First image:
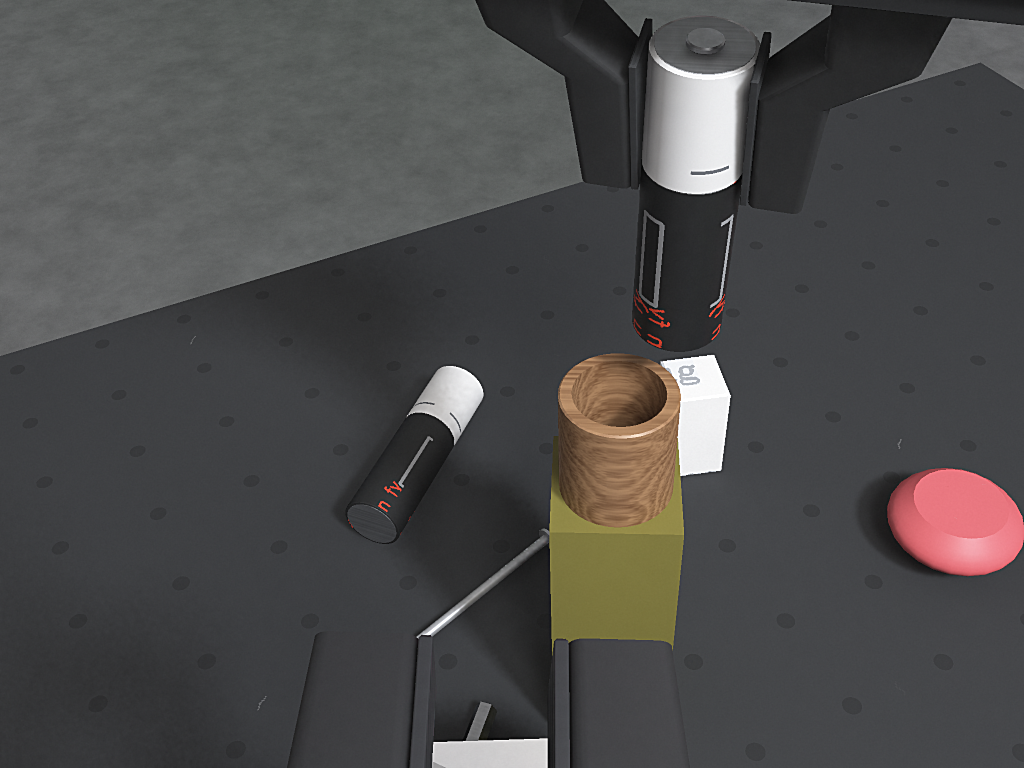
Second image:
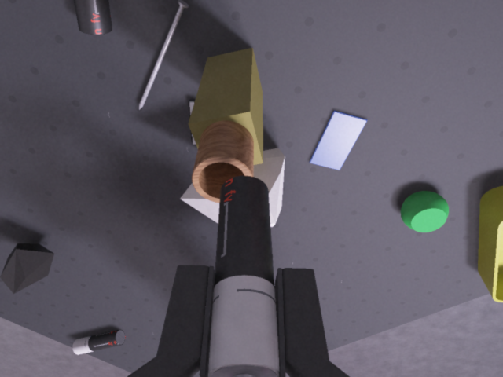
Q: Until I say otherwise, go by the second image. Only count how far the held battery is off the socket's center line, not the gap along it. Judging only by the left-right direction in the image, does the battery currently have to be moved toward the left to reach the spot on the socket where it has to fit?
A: Yes
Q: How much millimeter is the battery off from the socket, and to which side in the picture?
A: 9.1 mm to the right
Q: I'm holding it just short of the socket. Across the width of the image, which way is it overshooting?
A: To the right.
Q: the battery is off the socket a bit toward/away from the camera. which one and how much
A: toward, 8.6 mm
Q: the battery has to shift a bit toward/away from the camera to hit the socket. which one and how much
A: away, 8.6 mm
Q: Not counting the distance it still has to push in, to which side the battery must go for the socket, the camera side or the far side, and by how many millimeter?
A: To the far side, 8.6 mm.
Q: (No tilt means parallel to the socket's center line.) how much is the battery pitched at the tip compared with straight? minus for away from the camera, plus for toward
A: +5°
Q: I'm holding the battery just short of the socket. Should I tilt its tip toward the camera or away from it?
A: Away from the camera.
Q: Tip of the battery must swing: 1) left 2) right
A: 2
